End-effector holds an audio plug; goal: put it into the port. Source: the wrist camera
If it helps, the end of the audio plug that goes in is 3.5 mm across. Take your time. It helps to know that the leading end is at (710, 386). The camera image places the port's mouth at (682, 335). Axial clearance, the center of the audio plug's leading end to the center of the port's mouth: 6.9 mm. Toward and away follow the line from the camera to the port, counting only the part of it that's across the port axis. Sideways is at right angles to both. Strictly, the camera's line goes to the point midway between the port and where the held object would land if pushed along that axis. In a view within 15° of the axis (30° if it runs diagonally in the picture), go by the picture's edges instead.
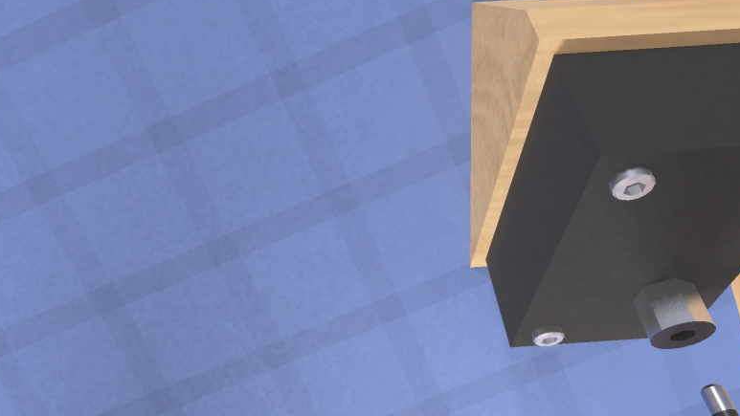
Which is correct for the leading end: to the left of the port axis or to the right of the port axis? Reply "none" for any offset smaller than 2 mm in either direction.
none
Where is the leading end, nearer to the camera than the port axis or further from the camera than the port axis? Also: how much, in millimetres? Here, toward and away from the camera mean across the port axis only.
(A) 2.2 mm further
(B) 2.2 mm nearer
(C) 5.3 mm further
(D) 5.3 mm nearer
C
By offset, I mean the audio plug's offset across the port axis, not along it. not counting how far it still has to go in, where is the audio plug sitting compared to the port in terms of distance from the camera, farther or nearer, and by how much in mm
farther, 5.3 mm
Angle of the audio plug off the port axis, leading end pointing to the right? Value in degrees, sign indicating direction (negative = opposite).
-2
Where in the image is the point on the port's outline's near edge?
(680, 331)
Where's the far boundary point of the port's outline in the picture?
(684, 339)
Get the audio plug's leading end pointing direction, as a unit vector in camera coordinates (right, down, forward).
[-0.10, -0.74, 0.66]
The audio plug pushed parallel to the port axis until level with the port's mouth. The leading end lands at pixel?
(690, 345)
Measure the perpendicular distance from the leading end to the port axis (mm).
5.3 mm
